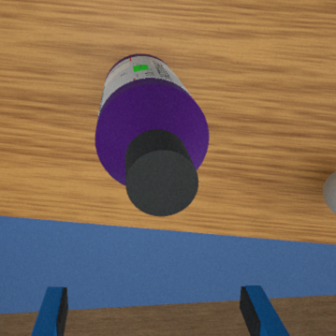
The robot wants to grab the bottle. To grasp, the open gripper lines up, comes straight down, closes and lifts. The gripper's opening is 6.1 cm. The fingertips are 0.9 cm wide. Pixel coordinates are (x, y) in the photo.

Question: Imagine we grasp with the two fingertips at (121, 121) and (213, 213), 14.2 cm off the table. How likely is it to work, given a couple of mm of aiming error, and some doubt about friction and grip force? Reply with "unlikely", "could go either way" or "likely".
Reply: likely
